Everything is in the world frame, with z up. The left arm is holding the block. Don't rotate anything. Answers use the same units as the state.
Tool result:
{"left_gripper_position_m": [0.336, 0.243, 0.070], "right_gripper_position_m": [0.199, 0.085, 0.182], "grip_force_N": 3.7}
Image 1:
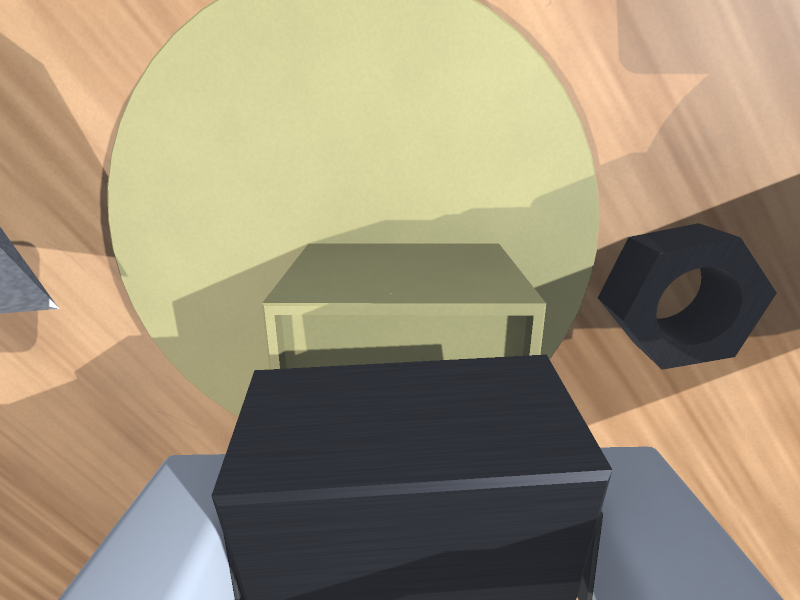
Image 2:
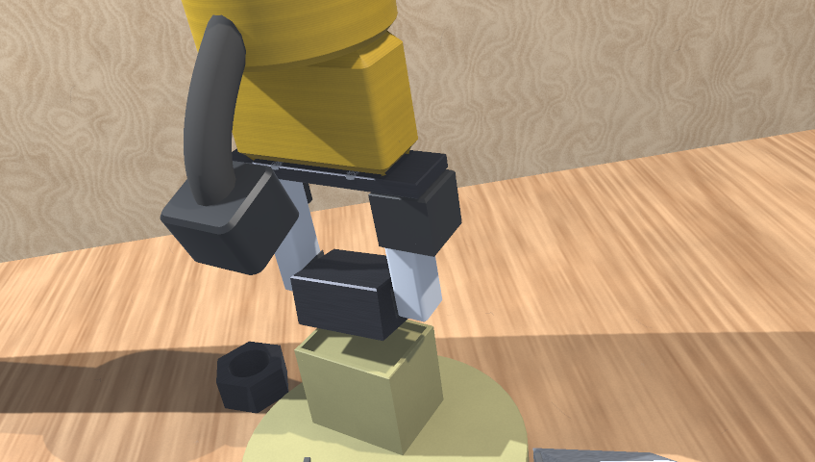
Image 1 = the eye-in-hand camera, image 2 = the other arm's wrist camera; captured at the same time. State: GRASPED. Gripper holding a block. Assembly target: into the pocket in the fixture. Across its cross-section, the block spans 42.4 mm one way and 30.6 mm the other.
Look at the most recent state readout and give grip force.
3.7 N

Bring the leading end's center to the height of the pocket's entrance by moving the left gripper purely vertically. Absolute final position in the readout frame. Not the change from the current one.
[0.336, 0.243, 0.059]

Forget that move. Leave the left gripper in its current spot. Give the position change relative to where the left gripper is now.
[0.000, 0.000, 0.000]
